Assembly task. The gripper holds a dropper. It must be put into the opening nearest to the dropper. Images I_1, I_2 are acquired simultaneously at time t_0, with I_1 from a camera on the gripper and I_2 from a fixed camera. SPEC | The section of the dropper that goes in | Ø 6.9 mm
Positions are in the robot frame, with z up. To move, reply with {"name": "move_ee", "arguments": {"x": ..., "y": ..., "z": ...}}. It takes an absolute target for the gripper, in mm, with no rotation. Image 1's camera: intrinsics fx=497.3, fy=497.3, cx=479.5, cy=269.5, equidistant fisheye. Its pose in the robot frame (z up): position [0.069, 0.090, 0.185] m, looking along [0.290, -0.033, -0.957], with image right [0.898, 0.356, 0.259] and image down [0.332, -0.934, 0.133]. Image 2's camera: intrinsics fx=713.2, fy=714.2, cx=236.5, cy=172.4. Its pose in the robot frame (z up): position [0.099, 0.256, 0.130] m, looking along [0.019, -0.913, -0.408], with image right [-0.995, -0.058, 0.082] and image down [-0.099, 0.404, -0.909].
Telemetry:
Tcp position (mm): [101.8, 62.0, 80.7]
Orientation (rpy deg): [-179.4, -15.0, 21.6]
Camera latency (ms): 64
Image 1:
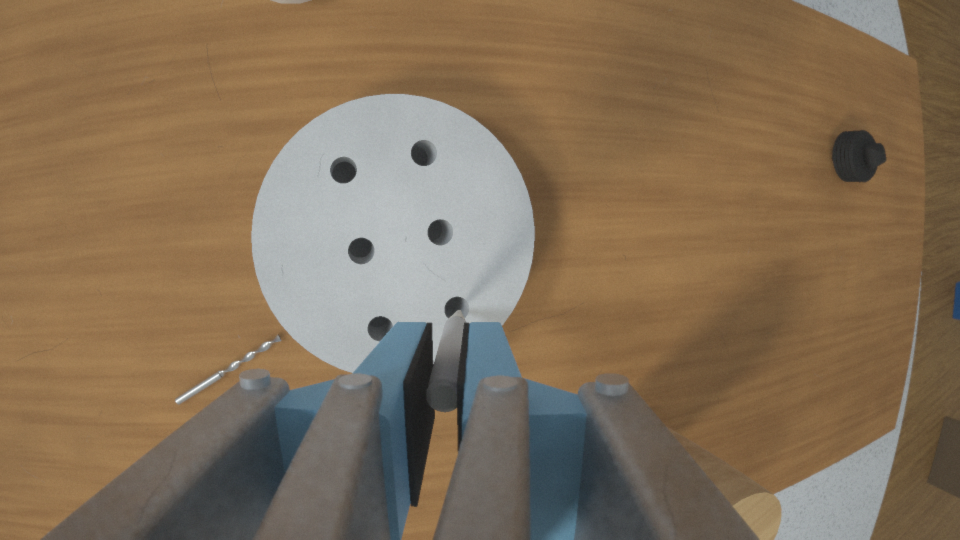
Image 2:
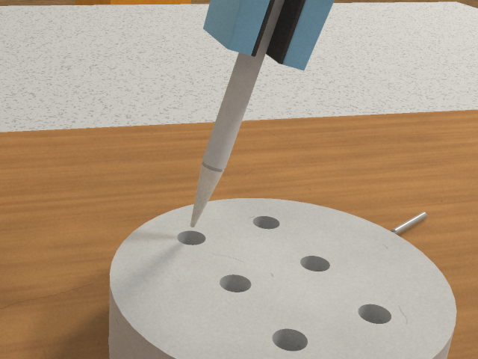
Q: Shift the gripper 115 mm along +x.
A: {"name": "move_ee", "arguments": {"x": 216.8, "y": 62.0, "z": 80.7}}

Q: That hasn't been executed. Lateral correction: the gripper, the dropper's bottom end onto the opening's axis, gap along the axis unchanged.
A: {"name": "move_ee", "arguments": {"x": 101.8, "y": 62.1, "z": 80.7}}
